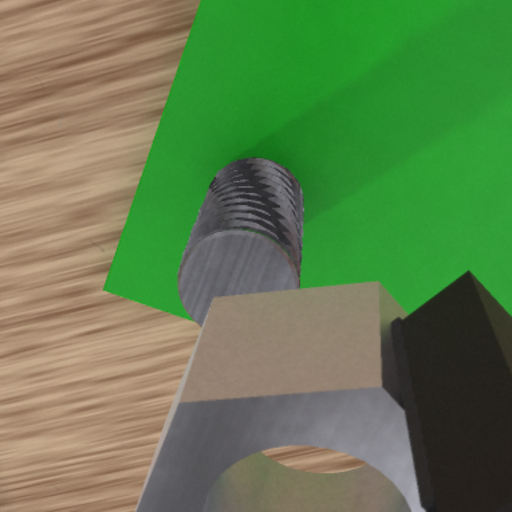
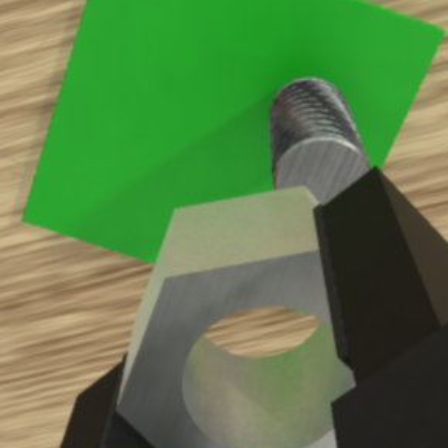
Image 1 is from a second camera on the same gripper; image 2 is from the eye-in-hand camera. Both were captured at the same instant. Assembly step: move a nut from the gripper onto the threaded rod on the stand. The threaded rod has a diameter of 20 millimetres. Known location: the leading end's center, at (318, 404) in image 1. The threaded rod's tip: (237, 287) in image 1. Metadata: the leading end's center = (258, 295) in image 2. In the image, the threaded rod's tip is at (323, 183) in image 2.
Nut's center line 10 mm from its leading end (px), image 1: (312, 472)
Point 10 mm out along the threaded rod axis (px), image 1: (230, 322)
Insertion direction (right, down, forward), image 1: [0.03, -0.26, 0.96]
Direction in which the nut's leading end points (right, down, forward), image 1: [0.09, -0.34, 0.94]
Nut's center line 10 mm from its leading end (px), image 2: (263, 342)
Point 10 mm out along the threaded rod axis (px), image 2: (329, 211)
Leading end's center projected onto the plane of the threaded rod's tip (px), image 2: (258, 190)
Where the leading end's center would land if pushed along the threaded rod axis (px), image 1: (317, 279)

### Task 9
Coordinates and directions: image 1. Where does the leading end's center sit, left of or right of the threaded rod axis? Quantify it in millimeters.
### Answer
12.3 mm right

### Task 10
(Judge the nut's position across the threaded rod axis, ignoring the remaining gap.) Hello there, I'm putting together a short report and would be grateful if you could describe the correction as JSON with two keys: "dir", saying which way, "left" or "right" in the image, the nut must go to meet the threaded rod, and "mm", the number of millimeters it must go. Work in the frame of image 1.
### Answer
{"dir": "left", "mm": 12.3}

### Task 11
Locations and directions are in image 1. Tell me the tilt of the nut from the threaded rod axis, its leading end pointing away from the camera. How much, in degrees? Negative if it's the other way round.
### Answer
-5

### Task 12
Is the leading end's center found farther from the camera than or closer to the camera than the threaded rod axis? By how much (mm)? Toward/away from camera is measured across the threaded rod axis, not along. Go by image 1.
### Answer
2.8 mm closer
